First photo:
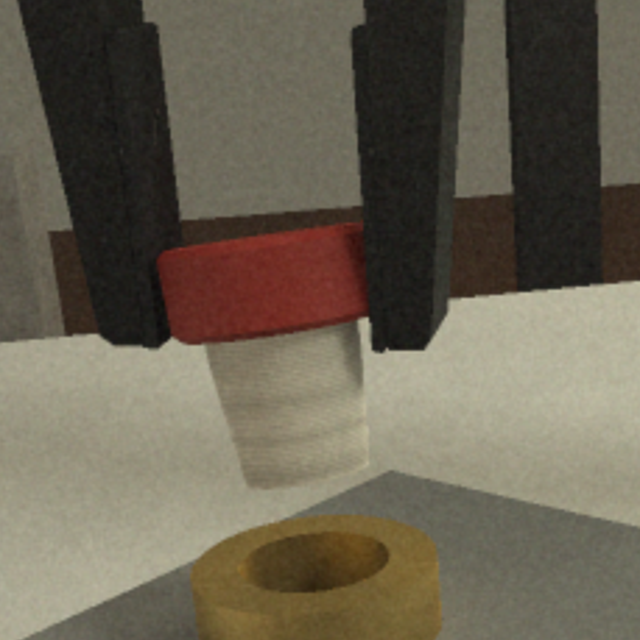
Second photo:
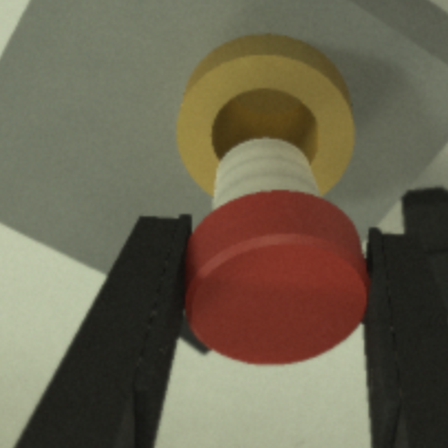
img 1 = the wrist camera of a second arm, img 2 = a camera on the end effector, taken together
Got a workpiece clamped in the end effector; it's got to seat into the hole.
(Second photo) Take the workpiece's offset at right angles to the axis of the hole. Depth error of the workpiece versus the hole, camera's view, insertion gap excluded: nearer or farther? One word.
farther
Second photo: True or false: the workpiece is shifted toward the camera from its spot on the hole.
False
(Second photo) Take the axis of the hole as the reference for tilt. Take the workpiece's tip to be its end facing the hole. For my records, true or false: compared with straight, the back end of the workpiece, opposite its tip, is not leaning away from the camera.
False
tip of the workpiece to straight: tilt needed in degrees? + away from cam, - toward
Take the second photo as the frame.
+7°
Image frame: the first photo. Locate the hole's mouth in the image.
[314, 560]
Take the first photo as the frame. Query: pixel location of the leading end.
[307, 472]
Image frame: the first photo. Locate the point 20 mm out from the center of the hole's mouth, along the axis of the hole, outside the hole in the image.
[300, 425]
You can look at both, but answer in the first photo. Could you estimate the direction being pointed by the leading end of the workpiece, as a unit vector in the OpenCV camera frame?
[0.14, 0.96, 0.23]
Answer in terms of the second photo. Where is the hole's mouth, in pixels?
[265, 138]
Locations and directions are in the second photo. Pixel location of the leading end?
[263, 176]
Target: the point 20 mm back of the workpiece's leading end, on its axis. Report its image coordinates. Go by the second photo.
[273, 252]
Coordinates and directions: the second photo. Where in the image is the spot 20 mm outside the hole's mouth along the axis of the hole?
[262, 192]
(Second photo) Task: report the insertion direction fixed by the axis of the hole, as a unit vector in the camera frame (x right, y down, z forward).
[-0.02, -0.52, 0.85]
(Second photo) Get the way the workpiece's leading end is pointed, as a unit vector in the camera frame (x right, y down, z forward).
[-0.12, -0.63, 0.77]
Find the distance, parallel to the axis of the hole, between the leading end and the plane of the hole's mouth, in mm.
13 mm
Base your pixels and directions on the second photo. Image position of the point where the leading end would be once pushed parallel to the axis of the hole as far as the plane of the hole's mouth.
[265, 143]
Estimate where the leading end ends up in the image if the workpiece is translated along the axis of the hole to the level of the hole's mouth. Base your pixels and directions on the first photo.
[316, 557]
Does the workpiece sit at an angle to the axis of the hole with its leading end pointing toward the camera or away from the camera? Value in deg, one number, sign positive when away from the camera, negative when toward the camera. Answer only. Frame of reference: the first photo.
-9
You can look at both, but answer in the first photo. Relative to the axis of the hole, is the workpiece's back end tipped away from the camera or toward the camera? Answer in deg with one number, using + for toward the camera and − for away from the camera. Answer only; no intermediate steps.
-9
